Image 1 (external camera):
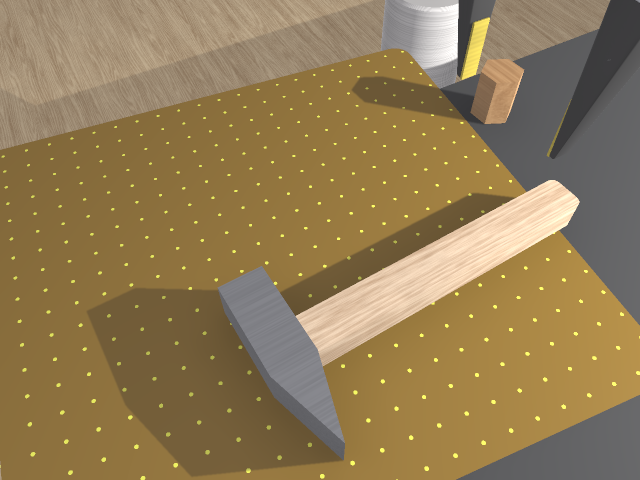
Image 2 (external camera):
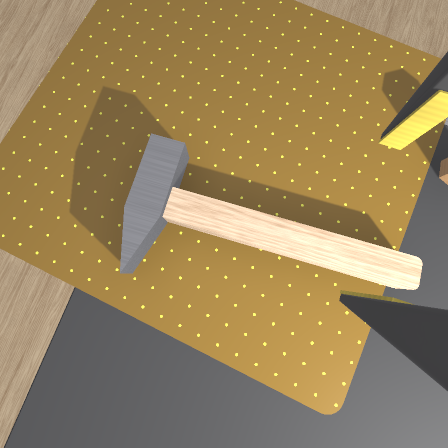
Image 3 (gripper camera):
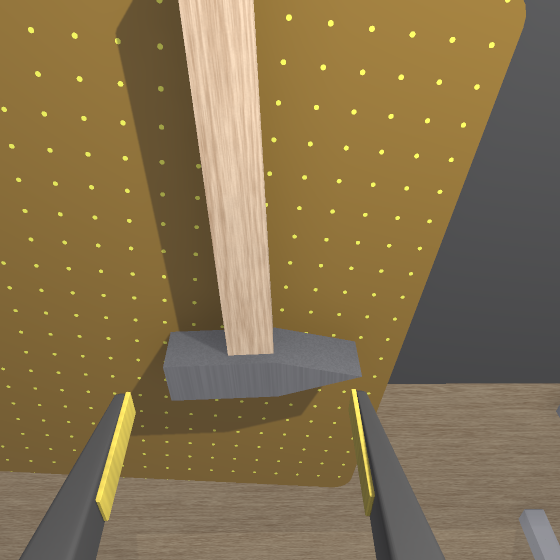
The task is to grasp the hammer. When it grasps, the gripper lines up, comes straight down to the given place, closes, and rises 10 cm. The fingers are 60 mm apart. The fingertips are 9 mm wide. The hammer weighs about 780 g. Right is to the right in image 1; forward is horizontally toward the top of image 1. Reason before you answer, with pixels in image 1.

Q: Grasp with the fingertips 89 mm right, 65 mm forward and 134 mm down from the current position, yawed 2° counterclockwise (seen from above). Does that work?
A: Open fingertips: (536, 170) and (597, 223)
Their height above the table: 14 mm
Way in: clear.
The fingers overlap it by 9 mm from their tips.
They meet a corner or a slope.
That's too steep for friction to hold.
Answer: No
